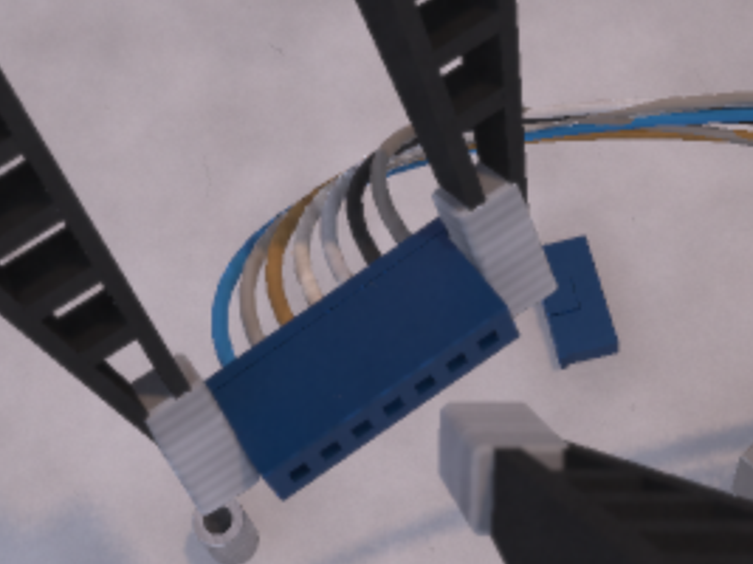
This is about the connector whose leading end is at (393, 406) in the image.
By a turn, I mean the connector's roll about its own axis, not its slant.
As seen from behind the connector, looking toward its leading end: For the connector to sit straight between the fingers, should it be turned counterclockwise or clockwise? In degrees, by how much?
counterclockwise, 6°
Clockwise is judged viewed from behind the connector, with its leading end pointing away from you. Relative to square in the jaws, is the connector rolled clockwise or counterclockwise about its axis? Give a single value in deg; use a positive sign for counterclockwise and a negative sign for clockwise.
-6
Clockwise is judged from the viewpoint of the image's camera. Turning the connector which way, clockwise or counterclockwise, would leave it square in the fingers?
clockwise
